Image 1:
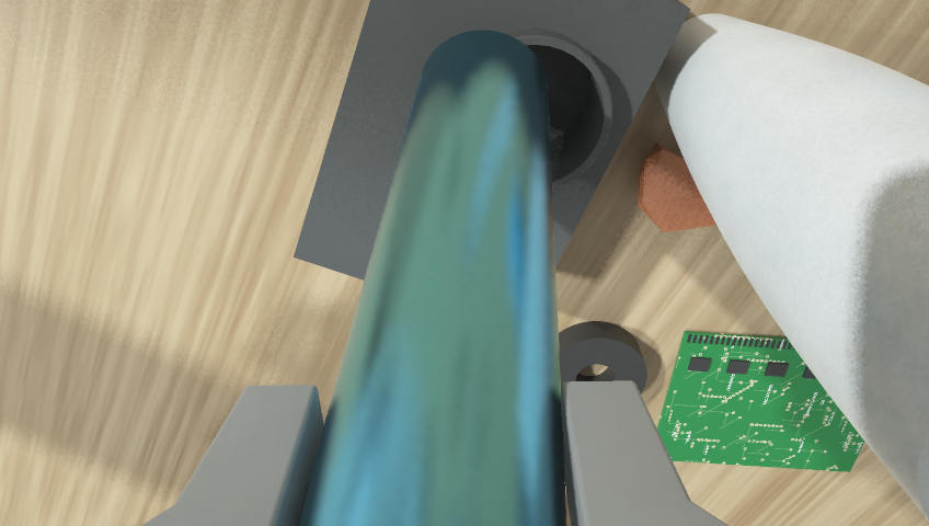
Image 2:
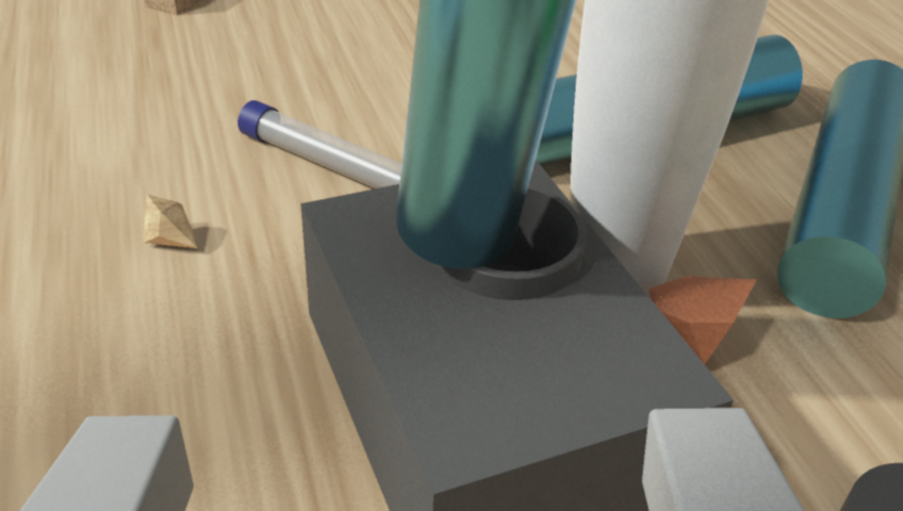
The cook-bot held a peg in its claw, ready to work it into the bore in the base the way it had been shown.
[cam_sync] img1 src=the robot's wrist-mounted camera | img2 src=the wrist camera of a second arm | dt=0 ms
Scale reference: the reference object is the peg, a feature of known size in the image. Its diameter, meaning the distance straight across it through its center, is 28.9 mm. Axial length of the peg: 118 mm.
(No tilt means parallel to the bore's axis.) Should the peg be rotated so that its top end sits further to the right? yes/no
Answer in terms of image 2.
no
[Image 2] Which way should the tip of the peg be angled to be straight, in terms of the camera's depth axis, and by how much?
Toward the camera, 9°
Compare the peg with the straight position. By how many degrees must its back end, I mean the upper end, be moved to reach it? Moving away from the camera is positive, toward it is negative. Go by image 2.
+9°
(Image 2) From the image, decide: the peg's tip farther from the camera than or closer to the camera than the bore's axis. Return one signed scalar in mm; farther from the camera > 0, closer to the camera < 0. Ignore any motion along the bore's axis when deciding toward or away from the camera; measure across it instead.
-3.7
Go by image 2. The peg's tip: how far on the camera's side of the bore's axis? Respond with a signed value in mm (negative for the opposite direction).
3.7
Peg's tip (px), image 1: [483, 93]
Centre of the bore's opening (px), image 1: [531, 119]
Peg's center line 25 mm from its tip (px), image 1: [476, 150]
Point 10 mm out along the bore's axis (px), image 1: [534, 133]
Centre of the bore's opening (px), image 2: [508, 226]
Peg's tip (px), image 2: [456, 222]
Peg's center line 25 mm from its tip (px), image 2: [470, 144]
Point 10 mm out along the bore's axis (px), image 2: [512, 192]
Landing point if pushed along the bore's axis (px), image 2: [455, 231]
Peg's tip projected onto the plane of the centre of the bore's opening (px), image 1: [483, 89]
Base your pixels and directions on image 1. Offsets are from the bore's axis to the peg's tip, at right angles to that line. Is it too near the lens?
Yes
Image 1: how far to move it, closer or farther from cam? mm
farther, 8.4 mm
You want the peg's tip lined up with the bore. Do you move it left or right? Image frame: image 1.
Right
